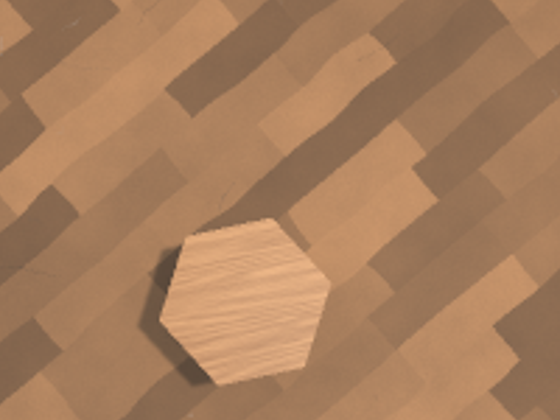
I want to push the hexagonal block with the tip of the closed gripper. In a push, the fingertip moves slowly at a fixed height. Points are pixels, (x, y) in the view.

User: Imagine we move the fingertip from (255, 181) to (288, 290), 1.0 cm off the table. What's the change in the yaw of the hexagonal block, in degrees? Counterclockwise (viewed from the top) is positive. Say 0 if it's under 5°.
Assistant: -34
